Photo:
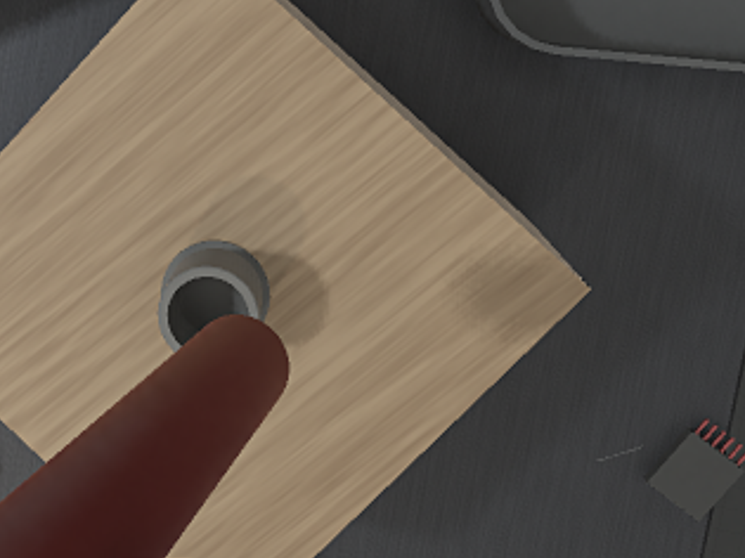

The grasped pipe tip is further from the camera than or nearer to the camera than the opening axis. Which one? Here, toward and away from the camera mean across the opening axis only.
Nearer
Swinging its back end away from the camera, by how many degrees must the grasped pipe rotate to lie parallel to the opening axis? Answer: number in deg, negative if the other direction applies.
0.6
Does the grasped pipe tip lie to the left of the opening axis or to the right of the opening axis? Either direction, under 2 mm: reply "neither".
Right
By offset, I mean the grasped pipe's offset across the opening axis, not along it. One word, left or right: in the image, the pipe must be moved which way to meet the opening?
left
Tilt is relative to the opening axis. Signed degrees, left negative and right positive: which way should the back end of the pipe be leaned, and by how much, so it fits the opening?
+10.6°
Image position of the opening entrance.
(208, 316)
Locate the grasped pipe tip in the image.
(239, 364)
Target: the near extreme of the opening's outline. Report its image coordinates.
(218, 278)
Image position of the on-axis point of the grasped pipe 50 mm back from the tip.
(170, 440)
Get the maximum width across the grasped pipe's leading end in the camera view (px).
103 px
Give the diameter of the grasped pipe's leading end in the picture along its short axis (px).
94 px
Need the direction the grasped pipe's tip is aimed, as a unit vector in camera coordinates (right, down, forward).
[0.31, -0.03, 0.95]
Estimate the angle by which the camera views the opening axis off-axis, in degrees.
17.2 degrees
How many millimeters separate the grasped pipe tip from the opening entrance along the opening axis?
58.3 mm
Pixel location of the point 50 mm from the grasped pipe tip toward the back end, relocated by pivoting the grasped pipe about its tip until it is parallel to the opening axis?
(220, 460)
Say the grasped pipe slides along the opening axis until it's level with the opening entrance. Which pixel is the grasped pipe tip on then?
(254, 292)
